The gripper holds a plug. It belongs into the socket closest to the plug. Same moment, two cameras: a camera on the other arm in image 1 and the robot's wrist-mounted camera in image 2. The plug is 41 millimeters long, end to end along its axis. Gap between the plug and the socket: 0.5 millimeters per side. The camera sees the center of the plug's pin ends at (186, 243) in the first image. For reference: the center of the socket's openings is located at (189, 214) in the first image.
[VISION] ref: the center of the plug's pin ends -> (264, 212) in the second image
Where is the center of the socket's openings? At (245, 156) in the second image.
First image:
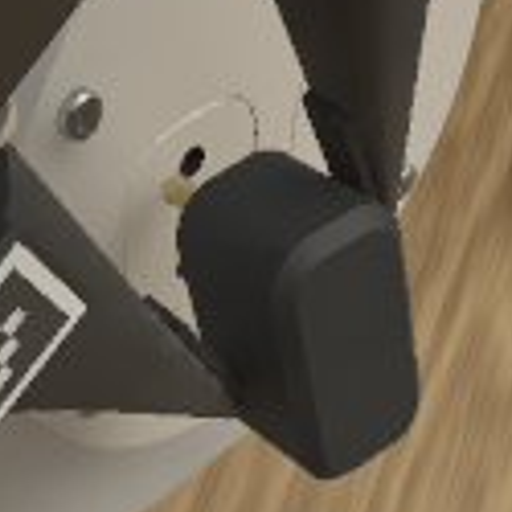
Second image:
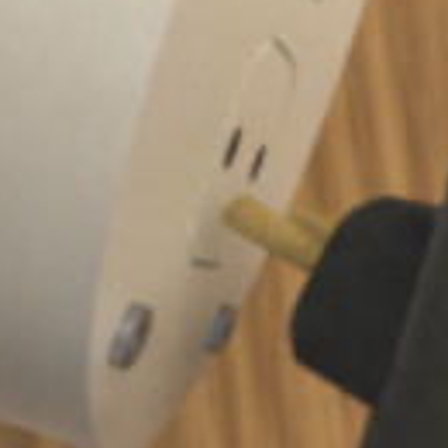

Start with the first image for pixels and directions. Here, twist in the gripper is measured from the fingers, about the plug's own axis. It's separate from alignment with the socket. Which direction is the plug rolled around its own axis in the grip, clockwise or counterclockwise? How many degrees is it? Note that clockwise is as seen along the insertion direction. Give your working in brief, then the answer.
Across its tip, its midline runs from (175, 249) to (197, 236)
Square in the fingers, that would run from (177, 254) to (194, 231)
So it's rolled about 26° clockwise
=> clockwise, 26°
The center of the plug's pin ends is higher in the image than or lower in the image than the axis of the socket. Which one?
lower
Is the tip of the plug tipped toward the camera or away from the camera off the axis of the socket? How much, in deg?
away, 17°
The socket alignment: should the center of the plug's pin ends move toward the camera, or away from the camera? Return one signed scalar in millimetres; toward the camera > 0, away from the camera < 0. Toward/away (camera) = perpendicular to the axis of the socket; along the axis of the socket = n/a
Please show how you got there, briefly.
The first image: tip at (186, 243), socket at (189, 214)
The second image: tip at (264, 212), socket at (245, 156)
Let g be the gap along the axis, d the offset away from the first image's camera, and s the offset downward in the first image
s ≈ 3.7 mm
In the first image it looks 1.7 mm out along the axis: 0.85 g + 0.53 d - 0.01 s = 1.7
In the second image it looks 5.8 mm across the axis (down is positive): -0.62 d + 0.78 s = 5.8
Solving: g = 5.0 mm, d = -4.7 mm
=> -4.7
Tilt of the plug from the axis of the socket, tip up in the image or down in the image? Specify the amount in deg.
down, 1°
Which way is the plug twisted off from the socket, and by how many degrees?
Counterclockwise, 7°
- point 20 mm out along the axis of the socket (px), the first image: (286, 280)
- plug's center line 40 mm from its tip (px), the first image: (355, 354)
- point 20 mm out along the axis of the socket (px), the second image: (395, 207)
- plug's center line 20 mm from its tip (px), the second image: (397, 289)
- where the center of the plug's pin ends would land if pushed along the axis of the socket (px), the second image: (227, 200)
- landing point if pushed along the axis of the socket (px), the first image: (163, 227)
